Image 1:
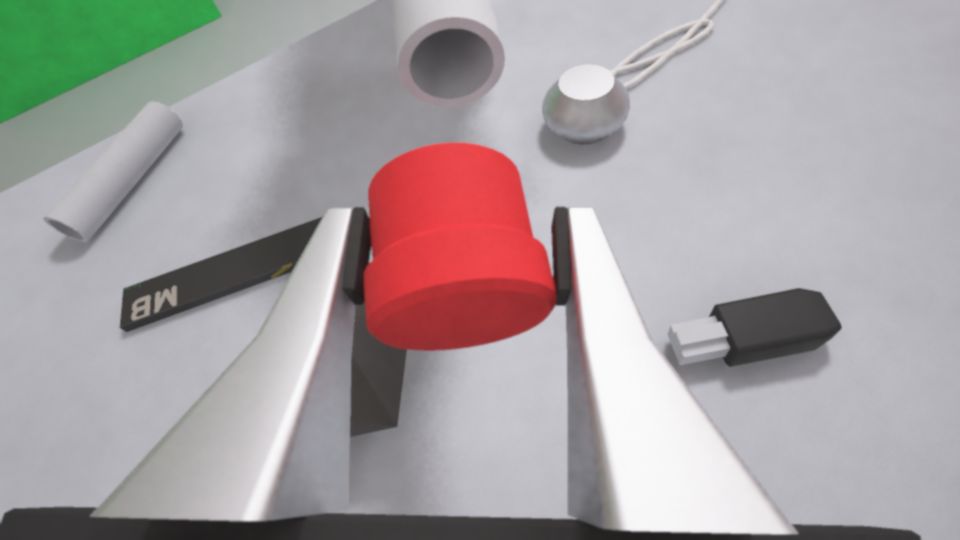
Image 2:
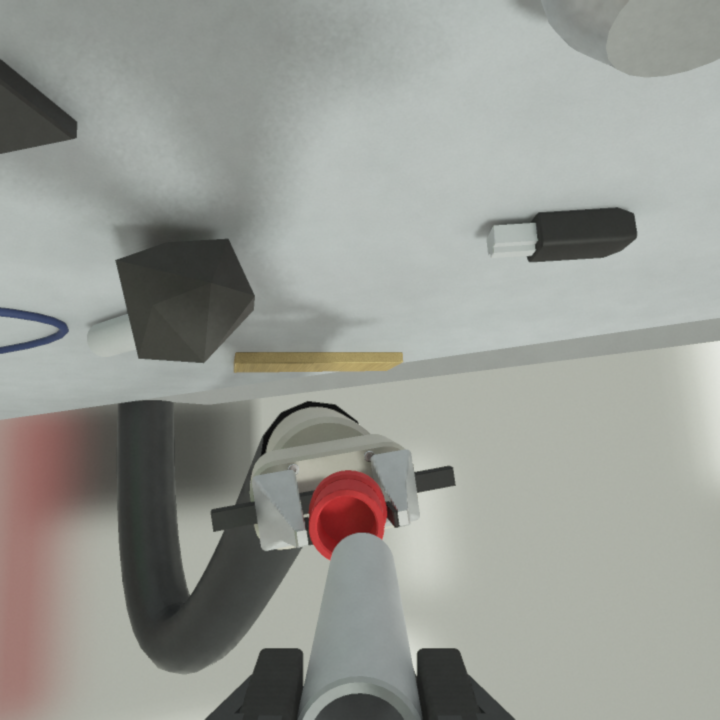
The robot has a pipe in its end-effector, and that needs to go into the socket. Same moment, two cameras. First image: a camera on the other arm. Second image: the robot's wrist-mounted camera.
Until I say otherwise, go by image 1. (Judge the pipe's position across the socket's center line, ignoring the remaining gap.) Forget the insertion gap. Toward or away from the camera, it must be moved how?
Away from the camera
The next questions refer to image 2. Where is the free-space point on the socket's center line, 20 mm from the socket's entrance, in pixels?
(345, 548)
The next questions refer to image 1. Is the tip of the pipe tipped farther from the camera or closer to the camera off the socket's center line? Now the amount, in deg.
closer, 4°
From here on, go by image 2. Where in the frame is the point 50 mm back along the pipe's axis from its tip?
(361, 648)
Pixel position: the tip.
(362, 566)
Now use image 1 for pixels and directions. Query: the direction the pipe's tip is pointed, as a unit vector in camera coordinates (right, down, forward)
[0.15, 0.87, -0.47]
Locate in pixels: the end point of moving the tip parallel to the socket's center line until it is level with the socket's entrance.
(469, 168)
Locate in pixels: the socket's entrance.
(445, 190)
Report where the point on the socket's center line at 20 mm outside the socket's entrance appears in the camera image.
(432, 99)
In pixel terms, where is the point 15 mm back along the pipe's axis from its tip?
(442, 12)
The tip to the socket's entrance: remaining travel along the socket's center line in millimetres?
22 mm
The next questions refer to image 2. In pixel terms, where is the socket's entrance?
(346, 526)
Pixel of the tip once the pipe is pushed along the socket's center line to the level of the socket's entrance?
(362, 540)
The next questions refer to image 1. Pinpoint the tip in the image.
(452, 66)
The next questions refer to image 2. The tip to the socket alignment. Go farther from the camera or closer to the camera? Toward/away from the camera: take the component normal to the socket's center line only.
closer
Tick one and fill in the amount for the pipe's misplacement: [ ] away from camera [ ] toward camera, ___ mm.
Away from camera, 4 mm
